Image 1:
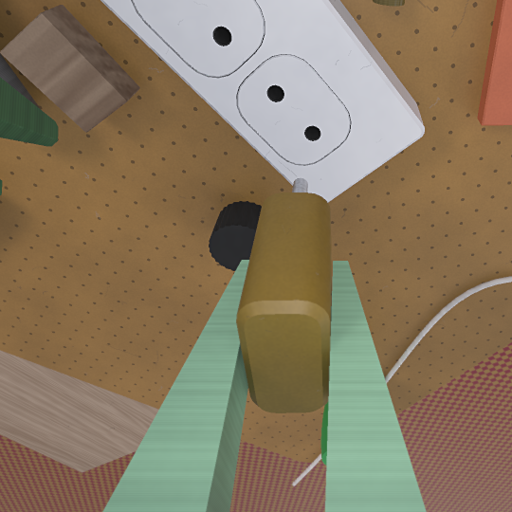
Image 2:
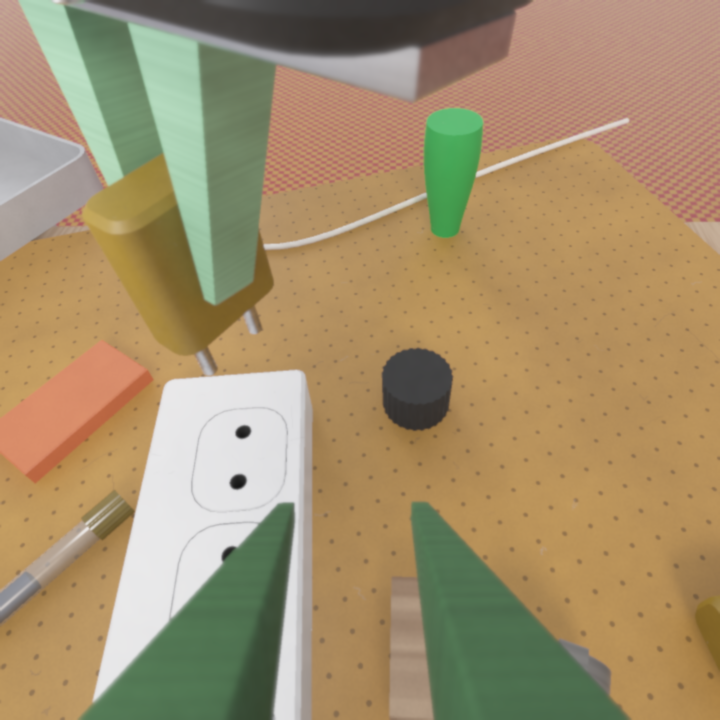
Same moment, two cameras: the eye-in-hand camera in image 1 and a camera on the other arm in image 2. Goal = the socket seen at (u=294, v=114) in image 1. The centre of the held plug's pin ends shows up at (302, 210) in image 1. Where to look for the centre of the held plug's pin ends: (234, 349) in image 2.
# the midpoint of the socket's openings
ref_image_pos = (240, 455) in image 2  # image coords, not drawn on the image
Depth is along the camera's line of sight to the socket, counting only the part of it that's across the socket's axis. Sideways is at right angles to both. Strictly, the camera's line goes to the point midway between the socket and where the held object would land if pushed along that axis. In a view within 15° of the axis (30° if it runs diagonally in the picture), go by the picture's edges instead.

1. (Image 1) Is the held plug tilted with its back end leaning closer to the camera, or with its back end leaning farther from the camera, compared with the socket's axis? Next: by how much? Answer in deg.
closer, 1°
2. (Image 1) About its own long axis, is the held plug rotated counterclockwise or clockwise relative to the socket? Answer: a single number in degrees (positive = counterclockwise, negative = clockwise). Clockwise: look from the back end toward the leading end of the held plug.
-40
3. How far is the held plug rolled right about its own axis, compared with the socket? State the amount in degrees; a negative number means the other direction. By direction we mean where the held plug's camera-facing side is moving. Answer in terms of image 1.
+40
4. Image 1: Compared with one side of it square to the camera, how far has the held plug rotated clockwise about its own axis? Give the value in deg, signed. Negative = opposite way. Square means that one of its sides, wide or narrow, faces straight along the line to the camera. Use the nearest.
-7
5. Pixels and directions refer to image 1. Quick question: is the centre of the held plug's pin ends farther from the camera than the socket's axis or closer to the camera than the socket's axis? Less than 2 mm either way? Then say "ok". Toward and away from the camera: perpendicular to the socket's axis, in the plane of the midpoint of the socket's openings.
farther
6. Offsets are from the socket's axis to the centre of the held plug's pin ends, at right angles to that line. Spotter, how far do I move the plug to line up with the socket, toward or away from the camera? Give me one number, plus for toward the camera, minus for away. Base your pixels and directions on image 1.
+13.4 mm
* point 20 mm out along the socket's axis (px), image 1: (289, 139)
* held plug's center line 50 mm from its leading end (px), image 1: (289, 336)
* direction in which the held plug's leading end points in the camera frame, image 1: [-0.03, -0.60, 0.80]
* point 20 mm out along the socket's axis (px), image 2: (226, 425)
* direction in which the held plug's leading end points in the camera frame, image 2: [0.08, 0.63, 0.77]
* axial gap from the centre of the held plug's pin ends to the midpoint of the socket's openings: 38.8 mm
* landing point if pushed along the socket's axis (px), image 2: (260, 418)
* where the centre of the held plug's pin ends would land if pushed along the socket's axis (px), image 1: (310, 151)
